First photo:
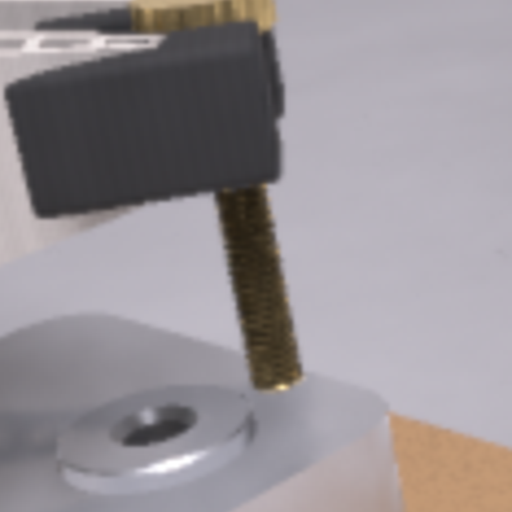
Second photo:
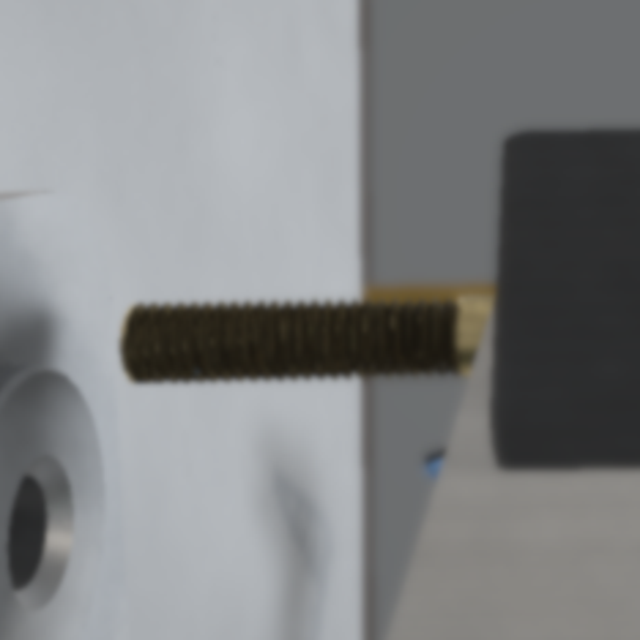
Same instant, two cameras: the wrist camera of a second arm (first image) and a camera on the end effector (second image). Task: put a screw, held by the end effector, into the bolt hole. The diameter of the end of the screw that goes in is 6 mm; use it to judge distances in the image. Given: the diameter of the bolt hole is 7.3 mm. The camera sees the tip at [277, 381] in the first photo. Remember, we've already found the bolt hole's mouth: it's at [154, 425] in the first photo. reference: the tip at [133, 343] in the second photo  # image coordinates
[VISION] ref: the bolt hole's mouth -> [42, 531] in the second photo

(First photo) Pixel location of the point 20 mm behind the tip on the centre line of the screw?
[243, 210]

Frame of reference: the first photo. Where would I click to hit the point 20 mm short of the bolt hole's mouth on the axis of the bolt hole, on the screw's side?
[115, 257]

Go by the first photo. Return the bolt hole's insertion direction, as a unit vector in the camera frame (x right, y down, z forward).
[0.13, 0.93, 0.34]

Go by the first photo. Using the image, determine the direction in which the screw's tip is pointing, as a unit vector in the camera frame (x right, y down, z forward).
[0.13, 0.93, 0.34]

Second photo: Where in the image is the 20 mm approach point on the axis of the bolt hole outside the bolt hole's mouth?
[351, 526]

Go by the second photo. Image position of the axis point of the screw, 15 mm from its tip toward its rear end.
[343, 339]

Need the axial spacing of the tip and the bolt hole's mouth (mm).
2.9 mm

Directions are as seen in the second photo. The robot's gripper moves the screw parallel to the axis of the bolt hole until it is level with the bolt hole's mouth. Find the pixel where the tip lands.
[93, 344]

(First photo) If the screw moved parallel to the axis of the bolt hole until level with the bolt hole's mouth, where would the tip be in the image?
[282, 404]

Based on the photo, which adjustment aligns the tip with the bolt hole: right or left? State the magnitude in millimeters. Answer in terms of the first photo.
Left, 14.1 mm

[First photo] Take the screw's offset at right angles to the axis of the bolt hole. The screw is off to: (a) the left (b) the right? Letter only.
b

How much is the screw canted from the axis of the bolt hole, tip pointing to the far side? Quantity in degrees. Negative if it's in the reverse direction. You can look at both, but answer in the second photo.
0

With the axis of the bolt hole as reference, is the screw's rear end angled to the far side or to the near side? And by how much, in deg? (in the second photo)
0°
